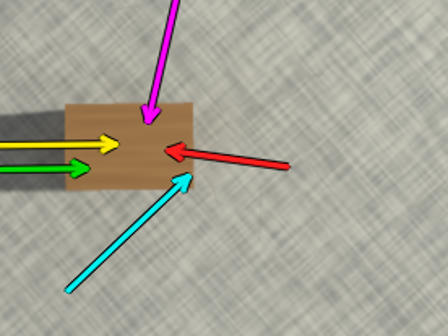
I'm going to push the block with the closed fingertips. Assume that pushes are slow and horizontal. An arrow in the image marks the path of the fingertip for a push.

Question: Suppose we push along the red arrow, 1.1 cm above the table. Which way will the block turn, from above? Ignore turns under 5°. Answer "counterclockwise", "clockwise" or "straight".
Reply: straight
